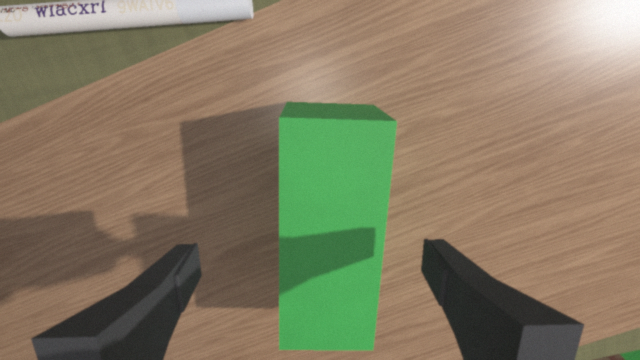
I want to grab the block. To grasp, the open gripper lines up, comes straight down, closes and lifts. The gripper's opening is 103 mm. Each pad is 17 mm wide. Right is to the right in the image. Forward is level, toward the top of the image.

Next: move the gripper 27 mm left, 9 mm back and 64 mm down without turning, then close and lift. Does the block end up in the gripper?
No
